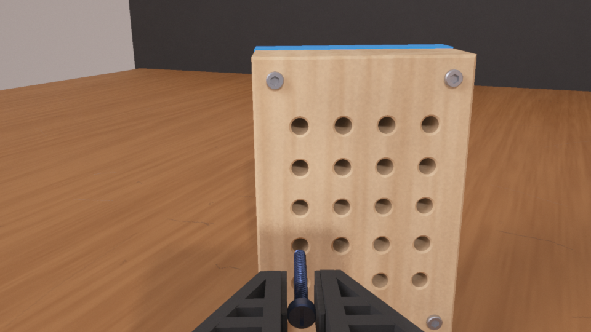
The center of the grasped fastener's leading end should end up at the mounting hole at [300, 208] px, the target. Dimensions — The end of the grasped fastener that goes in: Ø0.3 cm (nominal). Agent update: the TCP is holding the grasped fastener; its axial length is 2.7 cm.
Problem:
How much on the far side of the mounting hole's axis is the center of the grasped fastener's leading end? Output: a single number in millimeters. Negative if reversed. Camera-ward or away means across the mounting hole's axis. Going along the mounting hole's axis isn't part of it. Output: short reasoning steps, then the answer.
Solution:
Tip at [299, 254], mounting hole at [300, 208]
Gap along the axis ≈ 10.1 mm
Pushed straight in, it lands at [298, 237]
Its miss has a component of 28.3 px further from the camera
Scale that way ≈ 3.56 px/mm
Offset = 28.3 / 3.56 = 7.9 mm
Final answer: 7.9
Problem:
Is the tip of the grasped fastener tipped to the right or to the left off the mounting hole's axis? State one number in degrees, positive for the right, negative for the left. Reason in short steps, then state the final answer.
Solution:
Tip at [299, 254]
20 mm back along its center line: [301, 299]
If it were straight, that would be at [302, 298]
The difference has a component of 1.6 px to the left
At about 4.83 px/mm, that's 1.6 / 4.83 = 0.3 mm
Its tail end leans asin(0.3 / 20) = 1° that way, so its tip points to the right
Final answer: 1
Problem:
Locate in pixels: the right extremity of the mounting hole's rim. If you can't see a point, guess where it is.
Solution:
[308, 207]
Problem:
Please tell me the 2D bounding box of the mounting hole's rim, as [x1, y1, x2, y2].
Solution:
[291, 200, 308, 216]
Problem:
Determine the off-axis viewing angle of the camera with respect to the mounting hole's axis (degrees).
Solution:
22 deg
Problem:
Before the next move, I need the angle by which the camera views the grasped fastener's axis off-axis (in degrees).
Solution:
27 deg
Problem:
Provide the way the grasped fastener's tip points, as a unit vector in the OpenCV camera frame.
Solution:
[0.00, -0.30, 0.95]
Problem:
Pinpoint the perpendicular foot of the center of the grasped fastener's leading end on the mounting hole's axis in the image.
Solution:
[301, 224]
